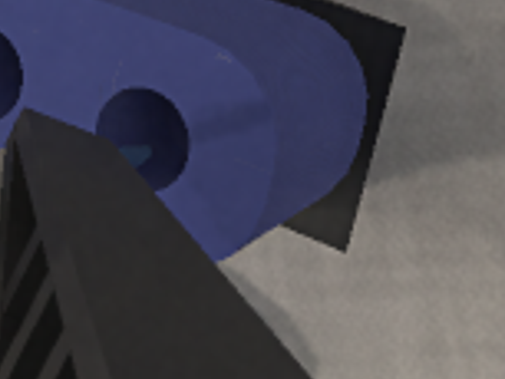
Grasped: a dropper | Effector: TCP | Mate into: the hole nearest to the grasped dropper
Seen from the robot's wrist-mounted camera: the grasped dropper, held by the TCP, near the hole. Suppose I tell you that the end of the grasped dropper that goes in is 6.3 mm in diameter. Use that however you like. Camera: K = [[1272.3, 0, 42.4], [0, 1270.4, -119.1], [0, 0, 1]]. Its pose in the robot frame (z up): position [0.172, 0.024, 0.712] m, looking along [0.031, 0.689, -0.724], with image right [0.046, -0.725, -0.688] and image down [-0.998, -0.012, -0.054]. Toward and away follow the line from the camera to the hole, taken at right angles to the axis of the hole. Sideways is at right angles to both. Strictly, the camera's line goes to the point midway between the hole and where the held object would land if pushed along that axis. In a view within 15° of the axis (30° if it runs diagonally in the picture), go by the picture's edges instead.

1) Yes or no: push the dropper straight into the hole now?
Yes. It's lined up and straight, so push it straight in.

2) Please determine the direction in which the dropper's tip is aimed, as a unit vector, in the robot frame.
[0.05, 0.22, -0.97]

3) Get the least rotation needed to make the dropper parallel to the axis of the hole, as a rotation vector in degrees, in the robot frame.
[0, 0, 0]

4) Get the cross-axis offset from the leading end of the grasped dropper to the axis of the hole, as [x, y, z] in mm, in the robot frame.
[1.2, 0.6, 0.2]

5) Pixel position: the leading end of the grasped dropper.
[146, 151]

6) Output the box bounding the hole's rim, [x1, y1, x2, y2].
[95, 87, 189, 192]

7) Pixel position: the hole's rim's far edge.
[99, 156]

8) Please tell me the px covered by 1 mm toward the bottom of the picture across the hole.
9.5

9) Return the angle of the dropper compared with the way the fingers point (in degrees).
36.2

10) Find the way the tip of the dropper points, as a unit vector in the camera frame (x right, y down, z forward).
[0.51, 0.00, 0.86]

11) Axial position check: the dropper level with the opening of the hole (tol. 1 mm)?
yes

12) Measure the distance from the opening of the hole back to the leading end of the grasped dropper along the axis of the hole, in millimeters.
0.2

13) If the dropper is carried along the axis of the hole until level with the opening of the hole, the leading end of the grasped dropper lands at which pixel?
[146, 151]

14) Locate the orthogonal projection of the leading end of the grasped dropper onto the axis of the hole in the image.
[140, 139]
